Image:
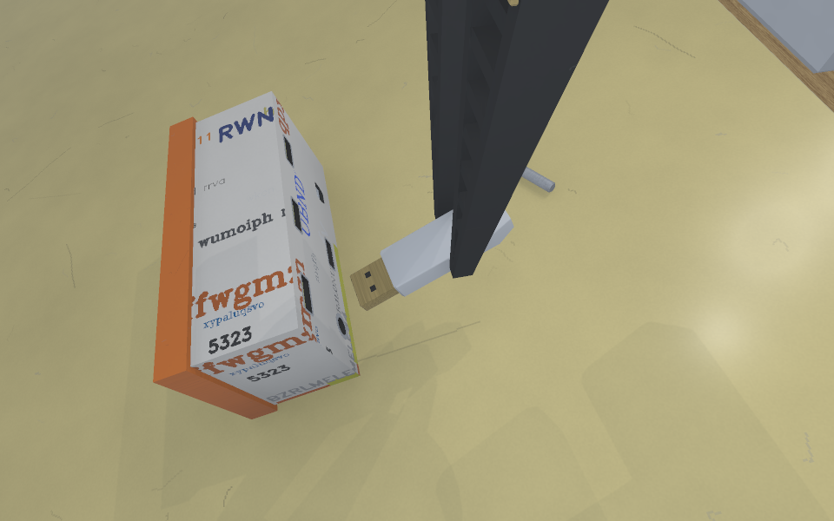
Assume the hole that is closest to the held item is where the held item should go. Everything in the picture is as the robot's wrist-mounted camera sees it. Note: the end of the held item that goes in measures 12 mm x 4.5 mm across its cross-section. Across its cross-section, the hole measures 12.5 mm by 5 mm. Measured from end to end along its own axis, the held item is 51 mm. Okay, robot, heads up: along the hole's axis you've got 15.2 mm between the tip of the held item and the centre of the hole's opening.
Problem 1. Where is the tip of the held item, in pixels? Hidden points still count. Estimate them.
(357, 293)
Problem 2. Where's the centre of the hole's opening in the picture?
(306, 293)
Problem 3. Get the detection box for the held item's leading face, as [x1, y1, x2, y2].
[349, 275, 366, 311]
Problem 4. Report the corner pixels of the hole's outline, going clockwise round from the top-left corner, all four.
(300, 273), (308, 280), (312, 314), (305, 307)
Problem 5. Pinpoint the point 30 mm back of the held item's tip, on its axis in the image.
(442, 245)
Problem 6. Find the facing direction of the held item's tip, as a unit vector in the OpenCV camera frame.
[-0.86, 0.49, 0.12]
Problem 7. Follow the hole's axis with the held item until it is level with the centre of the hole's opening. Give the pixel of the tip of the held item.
(313, 309)
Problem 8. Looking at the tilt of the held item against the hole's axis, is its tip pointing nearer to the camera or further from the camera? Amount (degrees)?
further, 0.9°
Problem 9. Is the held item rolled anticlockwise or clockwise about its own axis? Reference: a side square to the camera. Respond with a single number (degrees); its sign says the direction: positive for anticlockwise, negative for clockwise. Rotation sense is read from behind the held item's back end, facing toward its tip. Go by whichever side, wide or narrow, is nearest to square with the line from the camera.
-34.1
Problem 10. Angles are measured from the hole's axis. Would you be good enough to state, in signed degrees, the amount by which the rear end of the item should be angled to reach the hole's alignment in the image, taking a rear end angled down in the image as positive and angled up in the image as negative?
+9.5°
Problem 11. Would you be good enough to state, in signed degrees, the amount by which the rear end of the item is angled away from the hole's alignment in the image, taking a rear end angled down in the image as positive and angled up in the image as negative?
-9.5°
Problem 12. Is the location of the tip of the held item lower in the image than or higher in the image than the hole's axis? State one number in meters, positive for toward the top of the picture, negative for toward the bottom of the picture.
-0.0052
